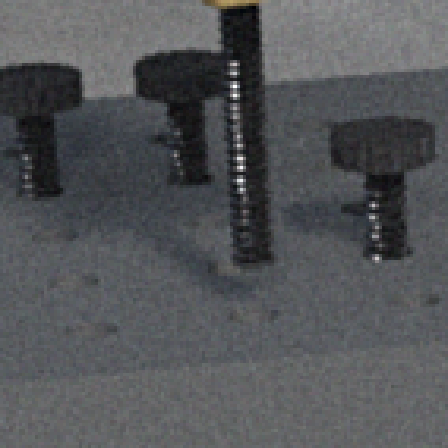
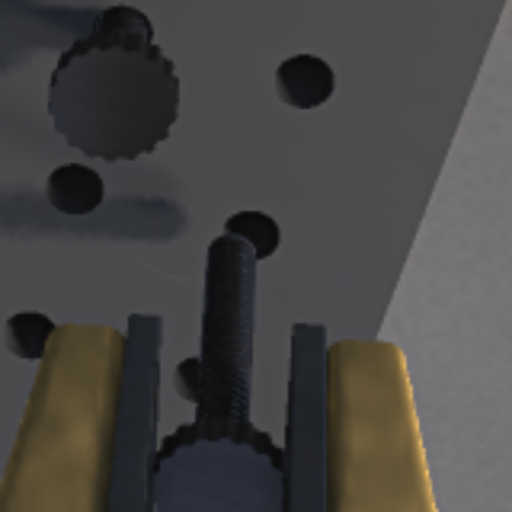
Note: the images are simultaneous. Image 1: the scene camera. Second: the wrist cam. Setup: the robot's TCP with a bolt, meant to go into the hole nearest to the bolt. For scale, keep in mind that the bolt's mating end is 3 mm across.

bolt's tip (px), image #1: [254, 262]
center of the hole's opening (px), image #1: [253, 315]
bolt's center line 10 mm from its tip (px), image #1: [245, 116]
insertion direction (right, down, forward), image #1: [0.04, 0.90, 0.43]
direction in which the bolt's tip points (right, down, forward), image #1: [0.04, 0.90, 0.43]
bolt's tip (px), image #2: [231, 253]
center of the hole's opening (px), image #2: [250, 235]
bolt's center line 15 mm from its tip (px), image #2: [223, 397]
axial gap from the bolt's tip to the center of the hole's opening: 0.0033 m
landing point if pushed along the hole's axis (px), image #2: [233, 225]
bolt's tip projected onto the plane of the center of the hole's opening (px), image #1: [256, 309]

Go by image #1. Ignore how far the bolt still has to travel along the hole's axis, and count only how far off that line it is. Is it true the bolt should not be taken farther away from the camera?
Yes

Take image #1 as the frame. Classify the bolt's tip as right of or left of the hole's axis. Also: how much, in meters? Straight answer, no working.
0.0003 m right

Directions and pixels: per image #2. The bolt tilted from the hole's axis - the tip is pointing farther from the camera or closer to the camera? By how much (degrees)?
0 degrees

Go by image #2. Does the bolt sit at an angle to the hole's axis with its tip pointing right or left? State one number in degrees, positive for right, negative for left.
0
